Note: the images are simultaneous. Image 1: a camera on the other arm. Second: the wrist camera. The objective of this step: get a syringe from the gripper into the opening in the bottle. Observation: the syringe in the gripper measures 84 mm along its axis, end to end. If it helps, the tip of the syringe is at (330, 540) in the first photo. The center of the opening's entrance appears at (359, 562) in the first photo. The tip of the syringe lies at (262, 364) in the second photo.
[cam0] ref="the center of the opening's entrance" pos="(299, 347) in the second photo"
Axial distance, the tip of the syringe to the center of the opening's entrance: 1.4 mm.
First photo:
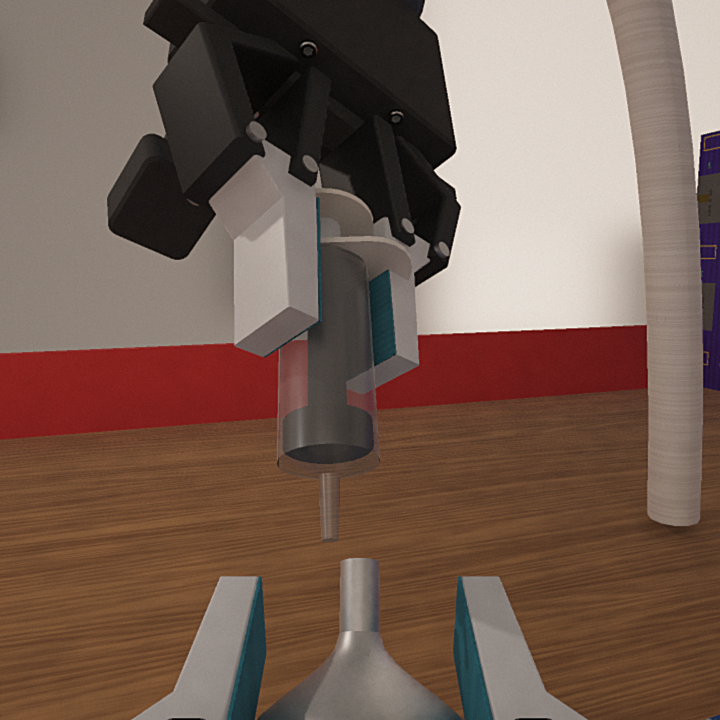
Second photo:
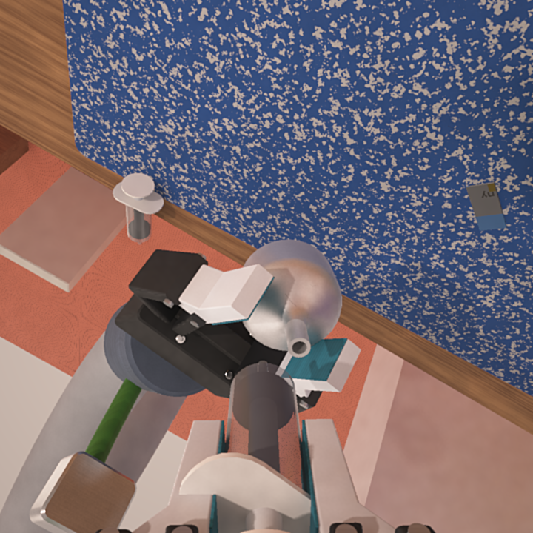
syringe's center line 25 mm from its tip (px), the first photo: (327, 427)
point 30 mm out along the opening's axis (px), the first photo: (359, 436)
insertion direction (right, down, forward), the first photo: [0.00, 0.87, -0.49]
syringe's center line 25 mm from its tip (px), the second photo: (263, 406)
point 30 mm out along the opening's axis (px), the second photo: (309, 398)
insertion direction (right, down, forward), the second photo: [-0.04, -0.38, 0.92]
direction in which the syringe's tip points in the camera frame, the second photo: [-0.01, -0.36, 0.93]
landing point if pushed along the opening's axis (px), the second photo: (262, 362)
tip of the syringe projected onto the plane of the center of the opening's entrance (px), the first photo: (330, 547)
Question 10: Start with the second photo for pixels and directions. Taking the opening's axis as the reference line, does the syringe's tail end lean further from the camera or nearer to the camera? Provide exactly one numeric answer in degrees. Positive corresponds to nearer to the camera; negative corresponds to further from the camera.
2
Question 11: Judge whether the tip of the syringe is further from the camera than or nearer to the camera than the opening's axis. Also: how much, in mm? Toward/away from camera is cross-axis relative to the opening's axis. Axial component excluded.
4 mm further
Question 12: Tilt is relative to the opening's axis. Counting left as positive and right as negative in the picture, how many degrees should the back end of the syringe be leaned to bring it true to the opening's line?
-2°
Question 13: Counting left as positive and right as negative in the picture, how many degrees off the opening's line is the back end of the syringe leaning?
2°
